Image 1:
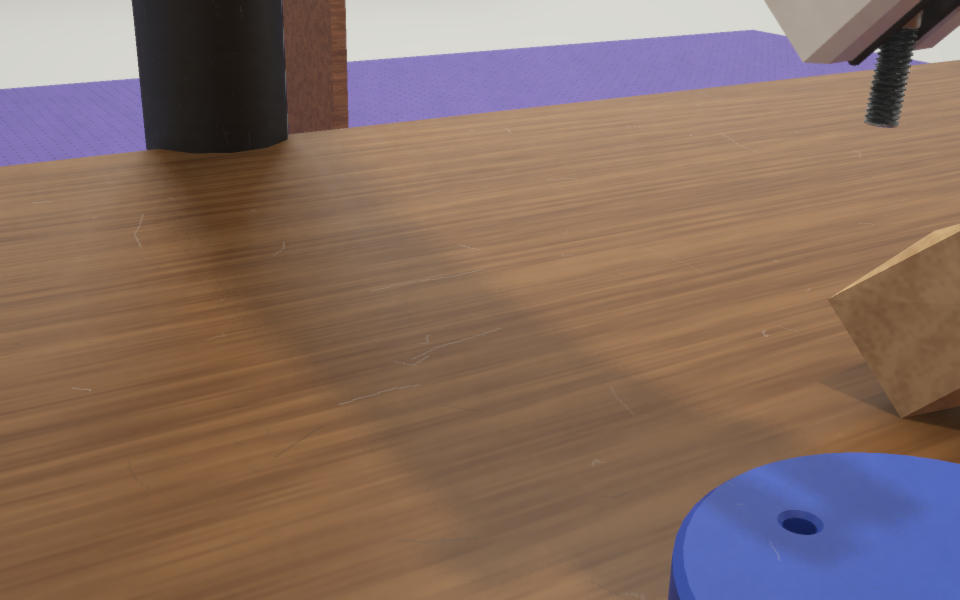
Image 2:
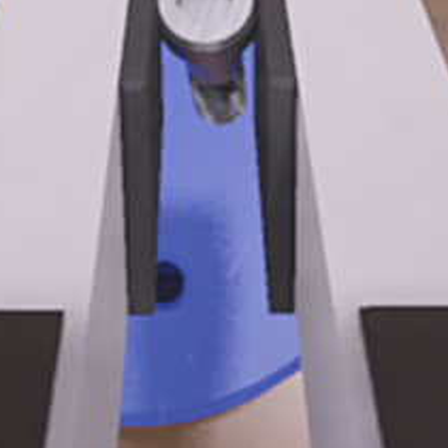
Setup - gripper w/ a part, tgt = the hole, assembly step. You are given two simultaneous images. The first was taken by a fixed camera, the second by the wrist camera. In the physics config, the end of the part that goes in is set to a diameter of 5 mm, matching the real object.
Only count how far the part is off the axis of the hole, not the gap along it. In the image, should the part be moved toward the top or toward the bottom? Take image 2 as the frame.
Bottom
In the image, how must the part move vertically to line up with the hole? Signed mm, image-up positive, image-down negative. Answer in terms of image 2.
-8.2 mm
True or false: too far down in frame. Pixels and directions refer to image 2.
False
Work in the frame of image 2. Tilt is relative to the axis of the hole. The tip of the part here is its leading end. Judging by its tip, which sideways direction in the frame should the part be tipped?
Left
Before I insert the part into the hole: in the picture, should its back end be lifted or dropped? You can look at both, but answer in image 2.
Dropped
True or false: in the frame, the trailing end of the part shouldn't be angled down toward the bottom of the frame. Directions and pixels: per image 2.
False
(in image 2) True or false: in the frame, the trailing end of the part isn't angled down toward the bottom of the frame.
True
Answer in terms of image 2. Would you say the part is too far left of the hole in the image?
No
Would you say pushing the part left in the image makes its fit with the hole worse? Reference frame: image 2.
No
